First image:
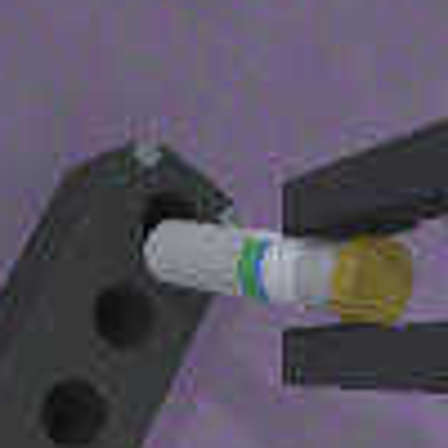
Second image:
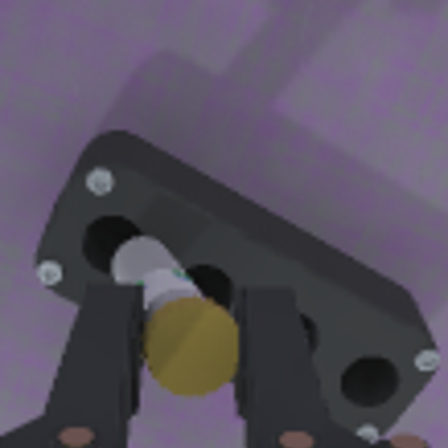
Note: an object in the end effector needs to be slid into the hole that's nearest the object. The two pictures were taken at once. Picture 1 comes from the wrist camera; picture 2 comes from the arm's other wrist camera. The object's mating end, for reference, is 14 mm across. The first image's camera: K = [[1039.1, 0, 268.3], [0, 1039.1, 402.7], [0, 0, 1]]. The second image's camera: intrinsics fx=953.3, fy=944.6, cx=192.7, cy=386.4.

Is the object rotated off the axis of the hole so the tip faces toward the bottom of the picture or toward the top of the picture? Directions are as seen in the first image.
Up
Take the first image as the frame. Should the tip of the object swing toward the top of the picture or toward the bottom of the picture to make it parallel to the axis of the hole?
Down
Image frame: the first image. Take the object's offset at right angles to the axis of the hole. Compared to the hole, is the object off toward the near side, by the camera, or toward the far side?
Toward the near side, 5.1 mm.
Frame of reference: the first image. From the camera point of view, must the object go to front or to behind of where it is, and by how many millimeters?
To behind, 5.1 mm
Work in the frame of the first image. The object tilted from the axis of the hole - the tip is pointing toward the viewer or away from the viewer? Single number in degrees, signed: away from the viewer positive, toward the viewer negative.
-5
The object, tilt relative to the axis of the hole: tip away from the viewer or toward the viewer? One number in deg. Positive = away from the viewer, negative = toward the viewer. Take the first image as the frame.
-5
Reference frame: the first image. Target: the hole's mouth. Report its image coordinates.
(171, 224)
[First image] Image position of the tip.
(168, 251)
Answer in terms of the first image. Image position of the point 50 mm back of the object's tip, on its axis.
(329, 276)
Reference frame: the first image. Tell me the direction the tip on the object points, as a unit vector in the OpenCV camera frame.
[-0.68, -0.20, 0.70]
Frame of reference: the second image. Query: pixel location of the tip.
(141, 265)
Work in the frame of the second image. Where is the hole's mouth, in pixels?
(113, 245)
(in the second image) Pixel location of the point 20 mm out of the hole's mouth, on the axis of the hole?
(106, 279)
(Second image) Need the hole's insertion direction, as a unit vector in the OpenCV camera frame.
[0.01, -0.50, 0.87]
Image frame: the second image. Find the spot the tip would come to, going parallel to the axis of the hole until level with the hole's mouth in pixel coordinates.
(142, 258)
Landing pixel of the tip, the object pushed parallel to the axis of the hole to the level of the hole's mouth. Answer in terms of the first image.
(159, 253)
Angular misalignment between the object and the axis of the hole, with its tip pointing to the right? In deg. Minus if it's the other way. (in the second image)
-10
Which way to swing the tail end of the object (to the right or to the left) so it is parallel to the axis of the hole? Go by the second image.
Left
